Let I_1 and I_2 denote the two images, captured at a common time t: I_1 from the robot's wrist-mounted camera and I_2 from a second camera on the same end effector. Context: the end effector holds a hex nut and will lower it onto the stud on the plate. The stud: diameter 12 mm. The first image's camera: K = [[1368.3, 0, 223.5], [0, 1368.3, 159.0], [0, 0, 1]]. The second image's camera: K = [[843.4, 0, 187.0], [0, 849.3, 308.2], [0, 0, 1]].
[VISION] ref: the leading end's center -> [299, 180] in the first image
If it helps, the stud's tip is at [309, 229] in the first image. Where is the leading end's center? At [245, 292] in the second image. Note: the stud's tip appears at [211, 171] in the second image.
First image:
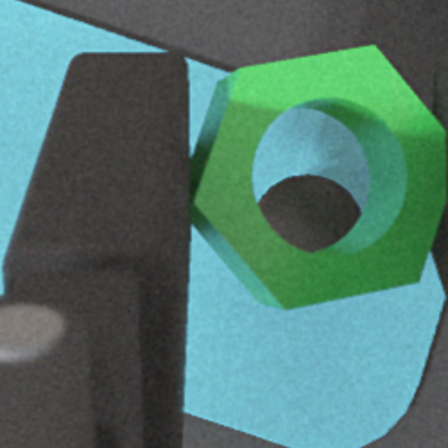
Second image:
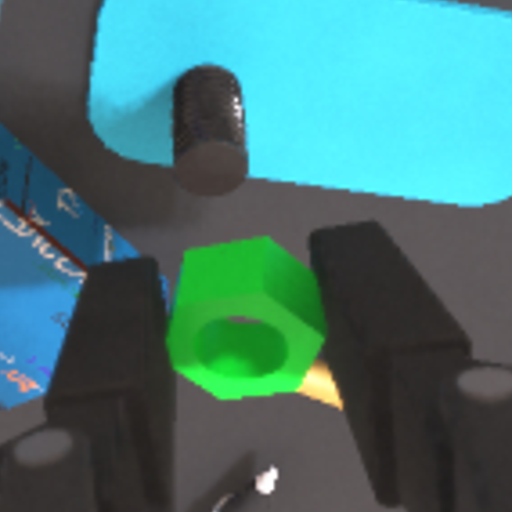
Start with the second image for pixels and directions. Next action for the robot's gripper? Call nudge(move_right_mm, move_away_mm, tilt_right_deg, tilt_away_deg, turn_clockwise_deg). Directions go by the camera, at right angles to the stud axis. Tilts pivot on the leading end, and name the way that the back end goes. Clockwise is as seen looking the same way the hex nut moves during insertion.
nudge(-3.8, -1.8, 7, 5, 0)
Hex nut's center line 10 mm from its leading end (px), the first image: [329, 176]
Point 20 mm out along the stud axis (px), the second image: [216, 271]
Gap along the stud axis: 23 mm
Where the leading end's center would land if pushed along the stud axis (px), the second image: [236, 178]
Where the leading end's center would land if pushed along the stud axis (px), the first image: [273, 210]
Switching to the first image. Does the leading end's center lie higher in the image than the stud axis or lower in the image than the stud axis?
Higher
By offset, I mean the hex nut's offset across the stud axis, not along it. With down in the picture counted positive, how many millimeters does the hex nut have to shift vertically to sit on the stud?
2 mm
